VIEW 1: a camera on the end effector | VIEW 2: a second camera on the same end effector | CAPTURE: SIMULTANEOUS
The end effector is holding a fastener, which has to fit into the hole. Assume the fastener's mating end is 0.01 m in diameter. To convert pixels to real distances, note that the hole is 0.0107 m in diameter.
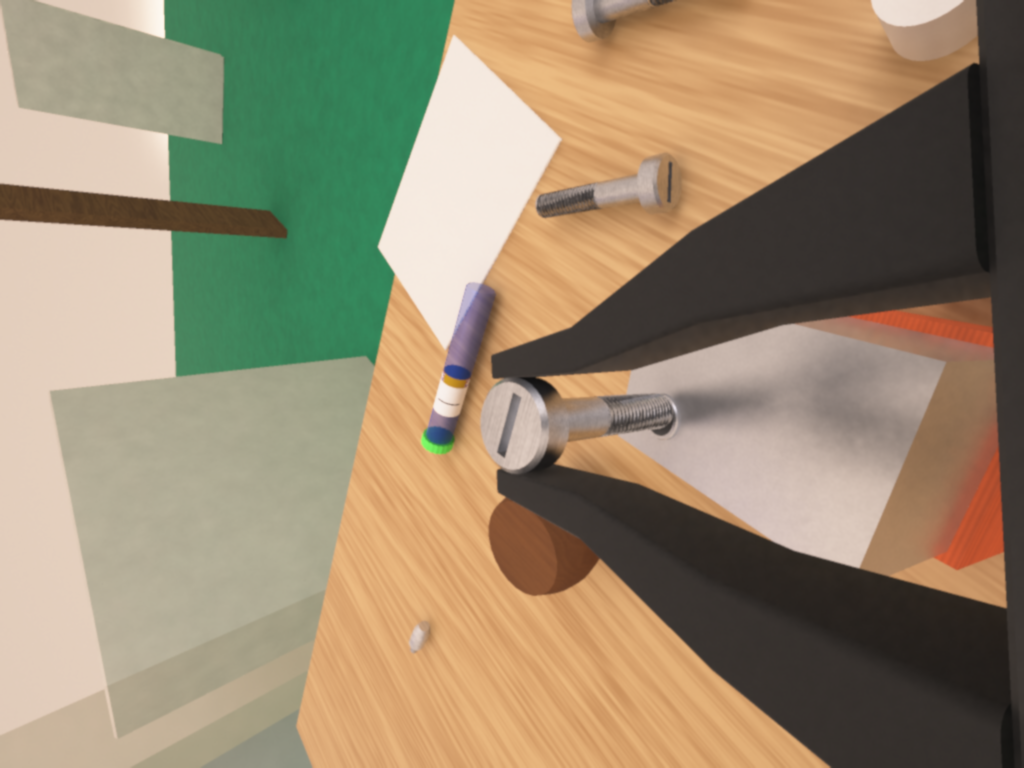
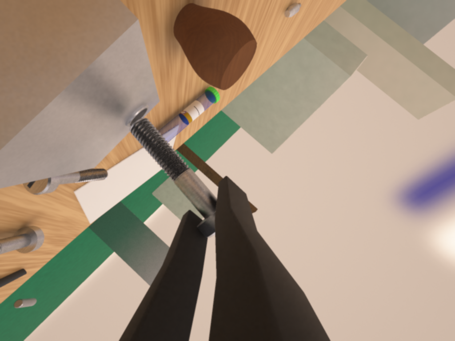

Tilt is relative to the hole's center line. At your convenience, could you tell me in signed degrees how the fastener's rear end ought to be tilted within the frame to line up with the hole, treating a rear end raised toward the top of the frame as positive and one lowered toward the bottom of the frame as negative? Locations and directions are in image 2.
+7°
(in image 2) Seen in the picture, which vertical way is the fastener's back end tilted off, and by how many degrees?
Down, 7°
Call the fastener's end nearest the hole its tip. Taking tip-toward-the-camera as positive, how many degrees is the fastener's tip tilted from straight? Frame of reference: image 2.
-16 degrees
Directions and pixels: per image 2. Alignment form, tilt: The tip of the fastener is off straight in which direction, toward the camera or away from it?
The tip is off straight by 16° away from the camera.
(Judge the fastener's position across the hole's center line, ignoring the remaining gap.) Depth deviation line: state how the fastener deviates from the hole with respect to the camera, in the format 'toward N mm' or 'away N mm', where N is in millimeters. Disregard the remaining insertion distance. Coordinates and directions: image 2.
toward 1.3 mm
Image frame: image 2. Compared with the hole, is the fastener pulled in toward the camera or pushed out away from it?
Pulled in
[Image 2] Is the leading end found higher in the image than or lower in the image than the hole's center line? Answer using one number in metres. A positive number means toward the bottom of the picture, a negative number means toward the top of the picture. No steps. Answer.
+0.0027
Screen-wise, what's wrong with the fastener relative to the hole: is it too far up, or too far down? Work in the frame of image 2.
It's too far down on the screen.
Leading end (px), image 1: (657, 410)
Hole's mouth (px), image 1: (659, 417)
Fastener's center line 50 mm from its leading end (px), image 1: (535, 423)
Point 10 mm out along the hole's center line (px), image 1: (632, 419)
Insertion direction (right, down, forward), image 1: [0.89, -0.04, 0.46]
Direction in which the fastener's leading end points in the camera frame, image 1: [0.71, -0.01, 0.70]
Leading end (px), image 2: (138, 125)
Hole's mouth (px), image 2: (138, 116)
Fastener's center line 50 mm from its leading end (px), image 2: (212, 210)
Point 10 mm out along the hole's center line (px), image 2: (156, 132)
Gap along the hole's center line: 0.0026 m
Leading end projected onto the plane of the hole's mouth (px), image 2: (134, 120)
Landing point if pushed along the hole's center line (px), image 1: (664, 410)
